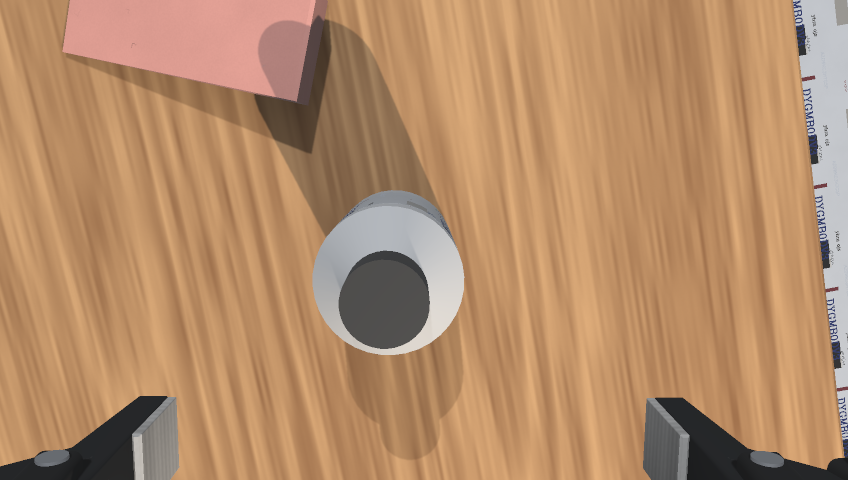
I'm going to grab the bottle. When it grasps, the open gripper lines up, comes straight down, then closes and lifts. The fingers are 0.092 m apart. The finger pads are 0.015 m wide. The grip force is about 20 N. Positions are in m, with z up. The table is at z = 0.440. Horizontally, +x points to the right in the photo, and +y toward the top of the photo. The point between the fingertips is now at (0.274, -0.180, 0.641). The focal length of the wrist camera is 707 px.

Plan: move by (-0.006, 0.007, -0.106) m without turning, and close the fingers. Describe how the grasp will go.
It's held firmly, and lifts cleanly.
